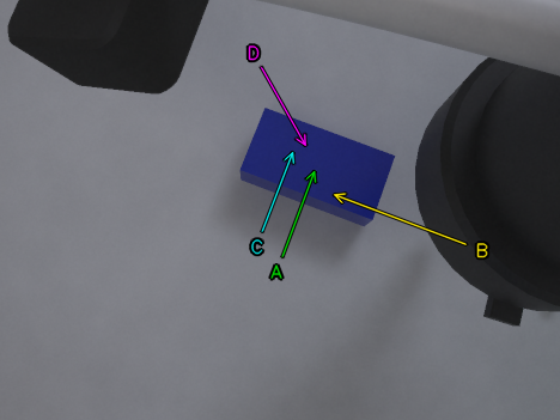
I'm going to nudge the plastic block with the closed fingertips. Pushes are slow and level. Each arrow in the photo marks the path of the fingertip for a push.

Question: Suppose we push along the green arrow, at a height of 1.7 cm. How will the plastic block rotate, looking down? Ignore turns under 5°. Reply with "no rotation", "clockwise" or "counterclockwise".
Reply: no rotation

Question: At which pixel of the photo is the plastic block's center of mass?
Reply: (315, 168)

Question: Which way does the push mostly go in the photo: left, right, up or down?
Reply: up

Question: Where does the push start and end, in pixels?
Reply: From (282, 256) to (314, 171)
